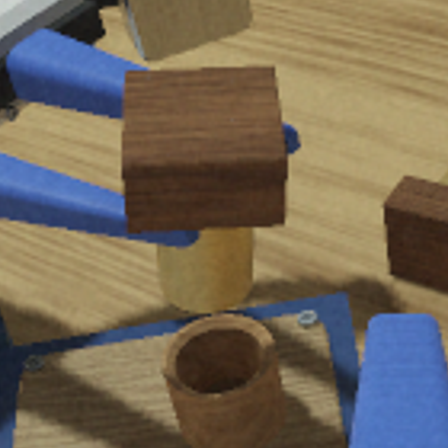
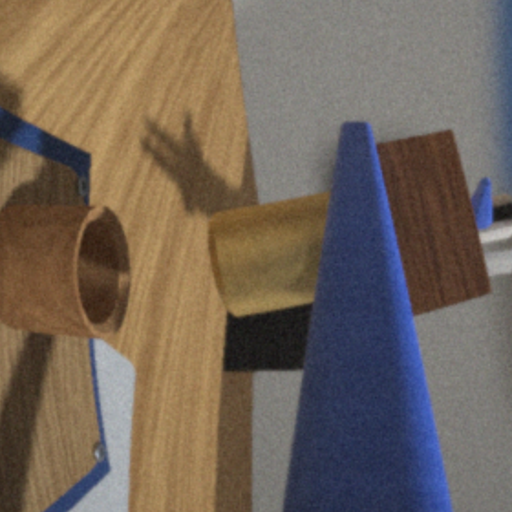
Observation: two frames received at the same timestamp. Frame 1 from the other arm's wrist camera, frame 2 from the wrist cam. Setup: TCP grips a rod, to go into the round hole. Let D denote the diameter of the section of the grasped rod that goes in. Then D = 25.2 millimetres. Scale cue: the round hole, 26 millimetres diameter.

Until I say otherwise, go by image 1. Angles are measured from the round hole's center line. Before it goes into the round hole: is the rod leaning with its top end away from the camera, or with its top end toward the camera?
toward
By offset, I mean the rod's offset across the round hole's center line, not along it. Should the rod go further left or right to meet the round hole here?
left
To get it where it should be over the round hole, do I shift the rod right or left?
left
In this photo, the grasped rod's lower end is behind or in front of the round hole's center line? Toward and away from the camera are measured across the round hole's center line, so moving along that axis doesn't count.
in front
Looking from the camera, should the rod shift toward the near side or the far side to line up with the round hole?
Far side
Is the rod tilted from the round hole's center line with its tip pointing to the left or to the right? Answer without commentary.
left
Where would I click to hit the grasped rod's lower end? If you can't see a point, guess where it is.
(206, 283)
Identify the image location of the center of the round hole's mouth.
(217, 354)
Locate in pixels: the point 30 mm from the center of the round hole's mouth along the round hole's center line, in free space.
(198, 277)
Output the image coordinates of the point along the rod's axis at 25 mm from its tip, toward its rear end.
(204, 214)
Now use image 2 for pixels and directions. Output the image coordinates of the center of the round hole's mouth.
(105, 272)
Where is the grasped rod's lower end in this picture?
(218, 265)
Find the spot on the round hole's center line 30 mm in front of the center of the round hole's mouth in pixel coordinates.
(222, 273)
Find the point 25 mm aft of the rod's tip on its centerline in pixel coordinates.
(321, 246)
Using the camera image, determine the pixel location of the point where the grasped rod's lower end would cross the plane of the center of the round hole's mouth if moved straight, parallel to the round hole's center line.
(108, 264)
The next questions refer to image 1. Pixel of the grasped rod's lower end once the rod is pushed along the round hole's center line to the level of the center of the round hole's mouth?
(224, 357)
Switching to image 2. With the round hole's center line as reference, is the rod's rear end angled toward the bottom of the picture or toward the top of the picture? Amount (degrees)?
up, 9°
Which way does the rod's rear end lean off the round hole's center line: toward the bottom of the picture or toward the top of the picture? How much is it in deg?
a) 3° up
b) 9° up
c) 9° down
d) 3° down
b
